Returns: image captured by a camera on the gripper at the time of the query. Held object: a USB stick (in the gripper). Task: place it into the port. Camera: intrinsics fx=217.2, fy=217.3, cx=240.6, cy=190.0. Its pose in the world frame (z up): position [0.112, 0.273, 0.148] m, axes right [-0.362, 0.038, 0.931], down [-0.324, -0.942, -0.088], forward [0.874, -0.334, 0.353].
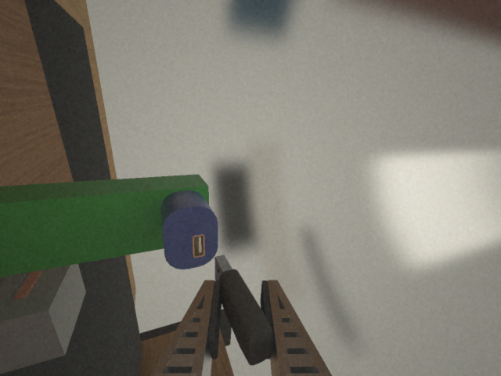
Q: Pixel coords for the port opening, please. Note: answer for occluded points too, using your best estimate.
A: [198, 246]
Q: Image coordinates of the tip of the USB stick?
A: [219, 266]
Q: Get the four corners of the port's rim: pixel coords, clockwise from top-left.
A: [193, 236], [203, 235], [203, 254], [194, 256]
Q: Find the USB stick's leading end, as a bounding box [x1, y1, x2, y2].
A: [214, 254, 224, 279]
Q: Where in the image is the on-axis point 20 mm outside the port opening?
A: [206, 268]
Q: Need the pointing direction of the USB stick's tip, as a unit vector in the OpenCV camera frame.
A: [-0.39, -0.29, 0.87]
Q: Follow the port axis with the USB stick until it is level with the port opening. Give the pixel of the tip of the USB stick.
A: [206, 237]
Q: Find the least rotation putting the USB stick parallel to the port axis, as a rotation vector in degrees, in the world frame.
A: [0, -2, 0]
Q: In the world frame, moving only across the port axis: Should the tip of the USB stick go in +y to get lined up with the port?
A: No
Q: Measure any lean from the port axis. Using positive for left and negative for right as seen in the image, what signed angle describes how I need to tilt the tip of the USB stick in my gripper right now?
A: -2°
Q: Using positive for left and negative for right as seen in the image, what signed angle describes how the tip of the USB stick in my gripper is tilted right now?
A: 2°
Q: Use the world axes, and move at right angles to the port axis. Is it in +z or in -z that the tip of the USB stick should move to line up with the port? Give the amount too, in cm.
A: 0.42 cm -z
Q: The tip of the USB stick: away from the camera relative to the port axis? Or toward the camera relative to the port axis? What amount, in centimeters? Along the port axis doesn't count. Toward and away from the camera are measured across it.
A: 0.33 cm toward
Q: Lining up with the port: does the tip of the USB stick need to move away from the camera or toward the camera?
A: Away
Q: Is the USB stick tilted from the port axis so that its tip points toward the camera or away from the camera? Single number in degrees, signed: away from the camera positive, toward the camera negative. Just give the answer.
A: 0
